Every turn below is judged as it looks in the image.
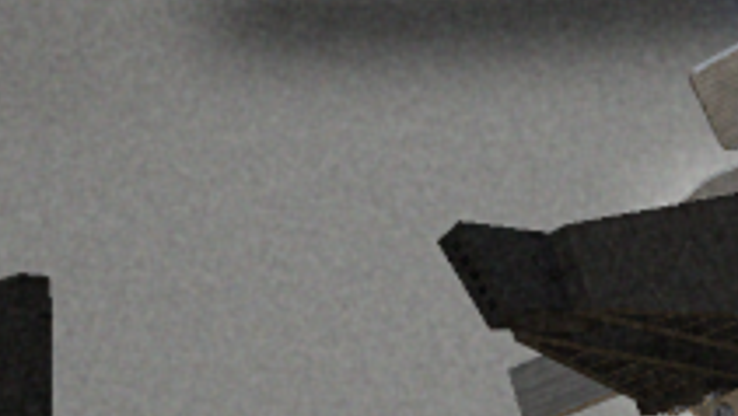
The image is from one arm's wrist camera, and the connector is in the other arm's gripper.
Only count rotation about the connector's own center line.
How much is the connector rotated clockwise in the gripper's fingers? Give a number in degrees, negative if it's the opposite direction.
-15

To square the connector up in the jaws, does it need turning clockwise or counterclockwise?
clockwise
